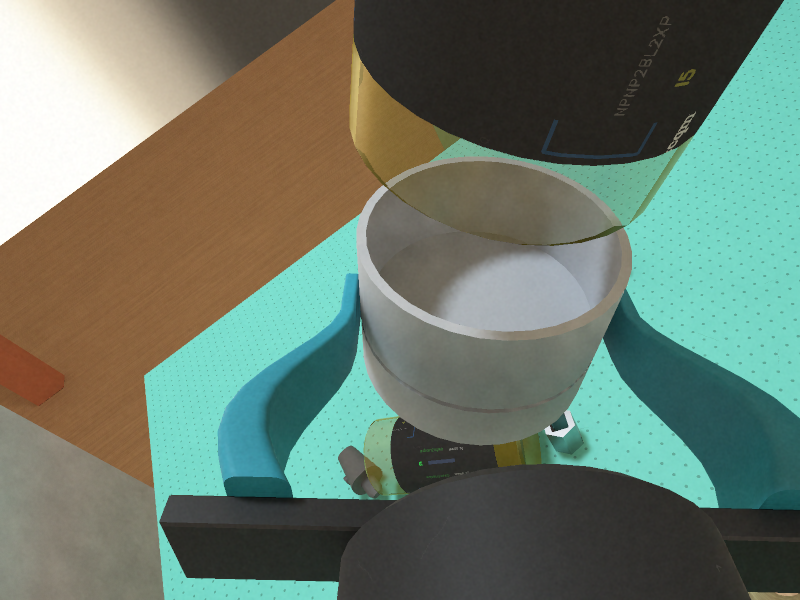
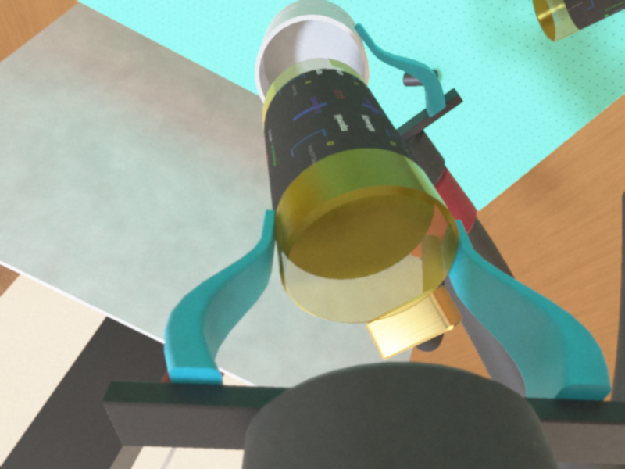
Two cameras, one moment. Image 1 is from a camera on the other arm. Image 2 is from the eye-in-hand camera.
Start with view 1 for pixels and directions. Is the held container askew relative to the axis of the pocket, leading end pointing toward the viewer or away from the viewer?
away
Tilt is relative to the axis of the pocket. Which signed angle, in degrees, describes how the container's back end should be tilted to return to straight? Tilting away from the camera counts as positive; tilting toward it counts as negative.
+4°
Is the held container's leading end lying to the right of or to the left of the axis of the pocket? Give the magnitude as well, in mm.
left, 1.4 mm
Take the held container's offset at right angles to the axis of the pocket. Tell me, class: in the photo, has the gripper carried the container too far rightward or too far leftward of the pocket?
It has carried it too far leftward.
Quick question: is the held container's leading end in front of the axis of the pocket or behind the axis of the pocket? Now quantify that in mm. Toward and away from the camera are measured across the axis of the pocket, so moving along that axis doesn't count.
in front, 9.4 mm
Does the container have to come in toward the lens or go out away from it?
out
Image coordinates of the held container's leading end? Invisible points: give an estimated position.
(502, 137)
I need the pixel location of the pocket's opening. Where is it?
(491, 233)
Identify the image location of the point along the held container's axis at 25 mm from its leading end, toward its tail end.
(542, 13)
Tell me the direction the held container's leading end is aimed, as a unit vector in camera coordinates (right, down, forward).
[-0.12, 0.59, 0.80]
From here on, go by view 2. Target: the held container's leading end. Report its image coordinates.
(317, 113)
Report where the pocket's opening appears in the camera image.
(312, 77)
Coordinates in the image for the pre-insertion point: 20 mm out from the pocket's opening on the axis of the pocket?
(311, 89)
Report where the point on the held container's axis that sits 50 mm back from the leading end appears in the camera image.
(332, 156)
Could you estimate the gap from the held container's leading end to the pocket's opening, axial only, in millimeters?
33.4 mm
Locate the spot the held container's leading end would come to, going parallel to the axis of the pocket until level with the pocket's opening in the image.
(317, 92)
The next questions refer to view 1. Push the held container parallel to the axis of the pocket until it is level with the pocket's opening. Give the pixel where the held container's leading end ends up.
(482, 256)
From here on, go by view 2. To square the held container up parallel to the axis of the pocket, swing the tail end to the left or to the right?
left
